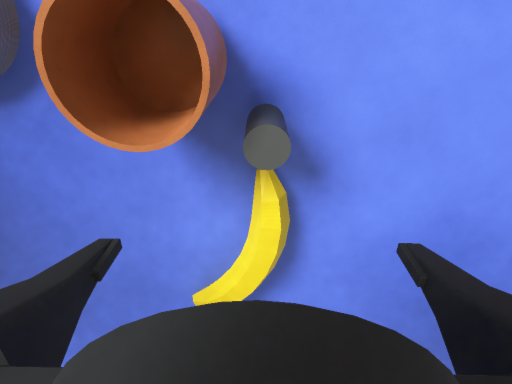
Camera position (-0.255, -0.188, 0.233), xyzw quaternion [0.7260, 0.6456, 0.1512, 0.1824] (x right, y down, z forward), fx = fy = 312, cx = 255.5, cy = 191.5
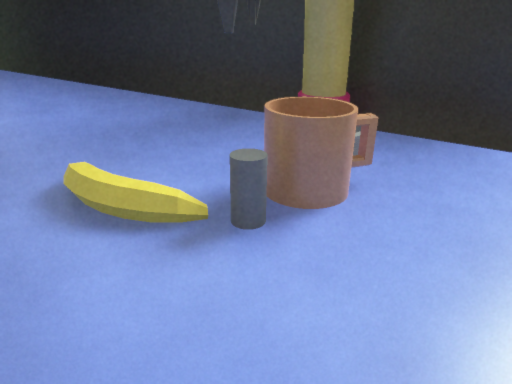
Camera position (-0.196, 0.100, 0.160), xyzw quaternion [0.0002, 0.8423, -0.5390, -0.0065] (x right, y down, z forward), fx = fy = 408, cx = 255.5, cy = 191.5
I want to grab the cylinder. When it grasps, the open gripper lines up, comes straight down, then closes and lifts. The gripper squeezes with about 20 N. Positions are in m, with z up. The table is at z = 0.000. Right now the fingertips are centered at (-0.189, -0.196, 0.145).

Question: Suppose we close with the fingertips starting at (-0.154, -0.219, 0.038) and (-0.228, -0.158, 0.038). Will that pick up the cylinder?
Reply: Yes

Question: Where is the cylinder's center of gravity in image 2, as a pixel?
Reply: (248, 188)
